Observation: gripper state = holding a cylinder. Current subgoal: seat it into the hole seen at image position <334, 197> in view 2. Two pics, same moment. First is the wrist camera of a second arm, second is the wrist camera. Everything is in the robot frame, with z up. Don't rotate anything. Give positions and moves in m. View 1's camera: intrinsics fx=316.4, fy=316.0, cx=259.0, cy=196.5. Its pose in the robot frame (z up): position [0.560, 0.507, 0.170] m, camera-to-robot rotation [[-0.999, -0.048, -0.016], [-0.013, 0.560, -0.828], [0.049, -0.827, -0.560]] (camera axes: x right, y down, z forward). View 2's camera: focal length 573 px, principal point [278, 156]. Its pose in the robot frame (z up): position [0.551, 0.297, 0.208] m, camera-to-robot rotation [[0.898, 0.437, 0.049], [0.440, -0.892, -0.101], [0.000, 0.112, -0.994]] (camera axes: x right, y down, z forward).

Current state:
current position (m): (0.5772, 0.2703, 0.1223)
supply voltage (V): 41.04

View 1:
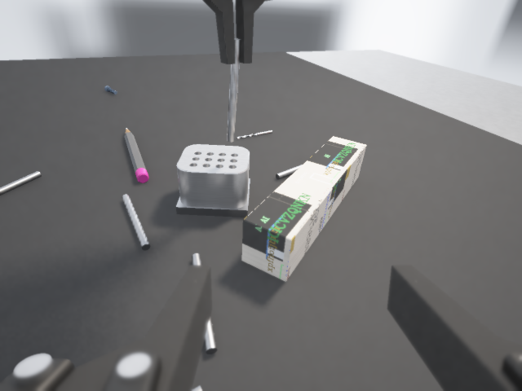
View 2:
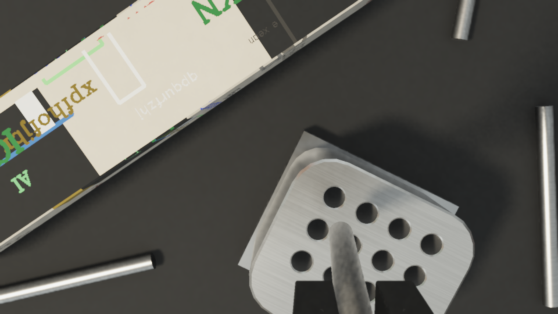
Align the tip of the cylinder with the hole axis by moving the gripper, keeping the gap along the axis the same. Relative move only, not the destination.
(-0.0021, 0.0050, 0.0000)
